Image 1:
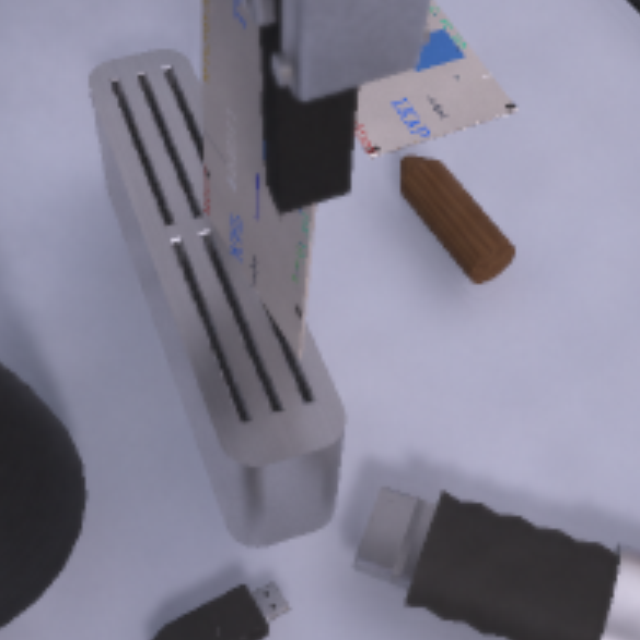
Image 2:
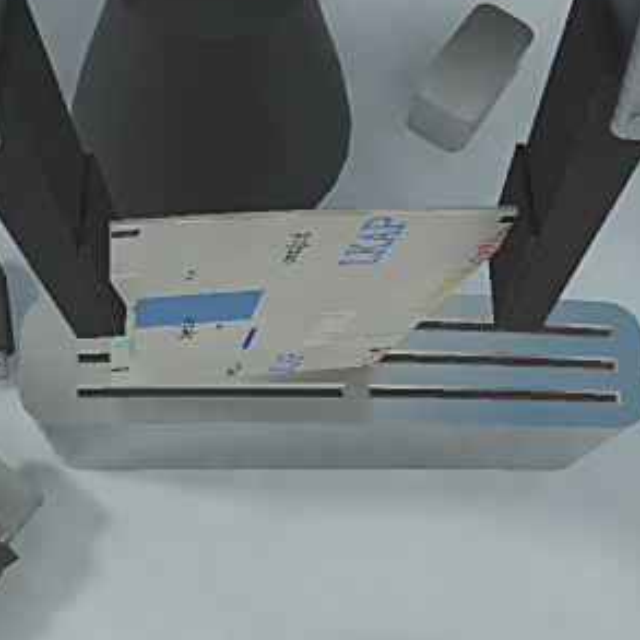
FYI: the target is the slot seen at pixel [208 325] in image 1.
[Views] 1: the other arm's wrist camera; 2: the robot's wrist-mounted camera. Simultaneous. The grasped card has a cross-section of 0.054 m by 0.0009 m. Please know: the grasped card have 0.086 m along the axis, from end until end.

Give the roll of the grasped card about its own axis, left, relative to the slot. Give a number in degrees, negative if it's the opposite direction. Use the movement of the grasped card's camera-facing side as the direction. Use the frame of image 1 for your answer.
-6
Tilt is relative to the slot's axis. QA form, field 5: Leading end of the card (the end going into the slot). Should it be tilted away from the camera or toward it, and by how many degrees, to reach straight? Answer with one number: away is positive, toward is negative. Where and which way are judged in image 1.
7°
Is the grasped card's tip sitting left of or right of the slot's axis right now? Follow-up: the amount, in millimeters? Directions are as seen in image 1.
Right, 10 mm
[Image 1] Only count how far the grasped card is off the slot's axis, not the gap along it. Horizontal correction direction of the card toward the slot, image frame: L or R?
L
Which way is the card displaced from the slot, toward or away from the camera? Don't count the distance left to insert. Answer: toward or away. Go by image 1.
away
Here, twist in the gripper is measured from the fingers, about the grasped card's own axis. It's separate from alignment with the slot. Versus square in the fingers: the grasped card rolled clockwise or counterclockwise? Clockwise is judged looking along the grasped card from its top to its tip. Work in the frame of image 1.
Counterclockwise
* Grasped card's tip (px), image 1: (250, 279)
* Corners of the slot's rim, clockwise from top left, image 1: (173, 243), (179, 241), (247, 416), (240, 418)
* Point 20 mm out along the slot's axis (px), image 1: (204, 274)
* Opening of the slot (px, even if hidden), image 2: (210, 320)
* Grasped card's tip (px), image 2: (244, 373)
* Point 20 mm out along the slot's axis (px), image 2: (209, 283)
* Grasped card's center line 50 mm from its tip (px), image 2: (285, 299)
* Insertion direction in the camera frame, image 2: [-0.10, 0.14, 0.99]
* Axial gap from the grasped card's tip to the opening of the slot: 4 mm
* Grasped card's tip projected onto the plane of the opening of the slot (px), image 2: (243, 378)
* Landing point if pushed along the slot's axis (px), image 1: (250, 289)
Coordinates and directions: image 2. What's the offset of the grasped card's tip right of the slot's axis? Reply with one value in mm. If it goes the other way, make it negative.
7
